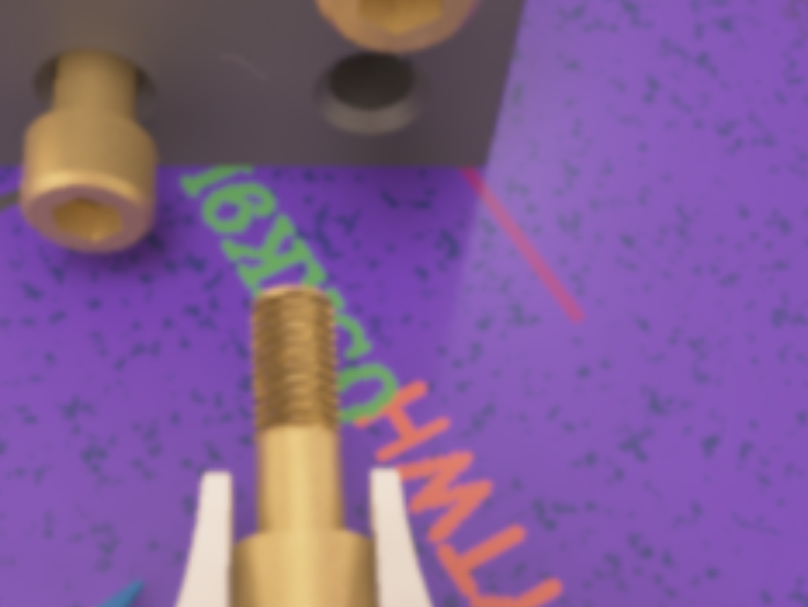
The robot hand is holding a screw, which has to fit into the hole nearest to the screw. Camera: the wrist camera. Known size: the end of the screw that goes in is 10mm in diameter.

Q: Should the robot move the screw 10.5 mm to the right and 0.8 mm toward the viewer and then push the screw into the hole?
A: Not yet. Swing the screw's back end 3° toward the viewer, pivoting on its tip. Then make that move, and push it straight in.
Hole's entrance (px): x=372, y=94
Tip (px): x=292, y=304
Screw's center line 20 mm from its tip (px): x=298, y=465
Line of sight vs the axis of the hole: 49°
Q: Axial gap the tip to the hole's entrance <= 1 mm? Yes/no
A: No
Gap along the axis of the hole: 29.9 mm
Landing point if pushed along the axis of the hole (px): x=289, y=100
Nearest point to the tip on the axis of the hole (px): x=382, y=298
